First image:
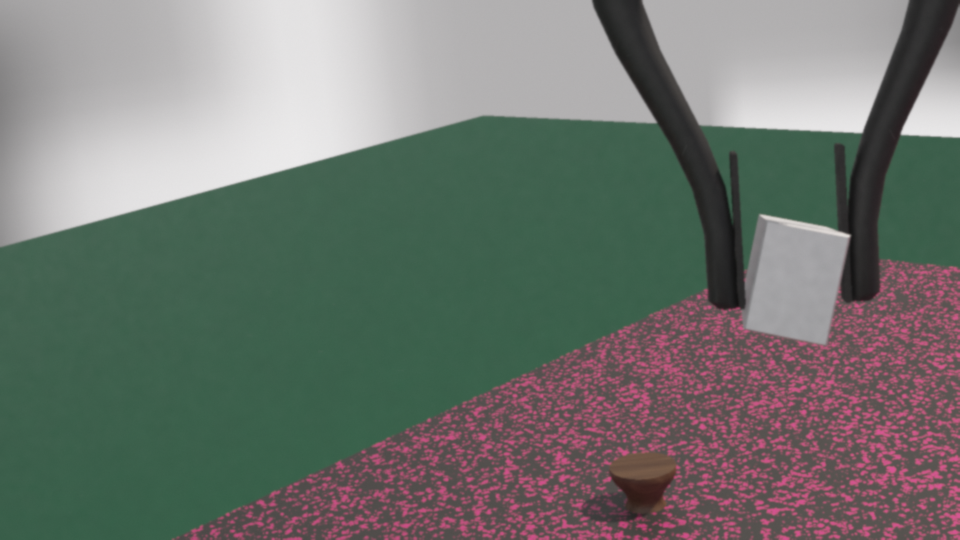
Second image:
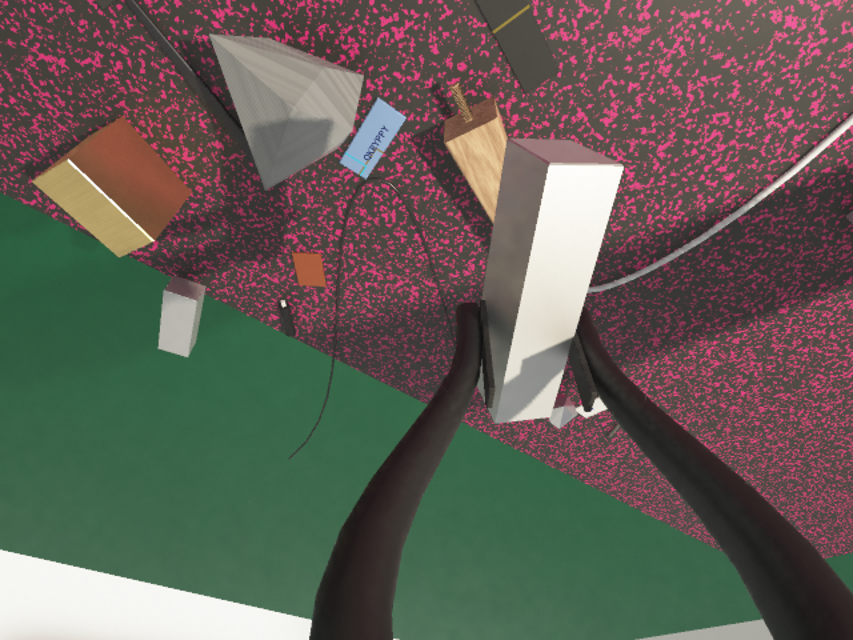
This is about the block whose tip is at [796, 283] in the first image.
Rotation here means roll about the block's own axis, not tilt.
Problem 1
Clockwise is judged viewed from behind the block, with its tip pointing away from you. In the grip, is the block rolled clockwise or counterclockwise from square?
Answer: counterclockwise
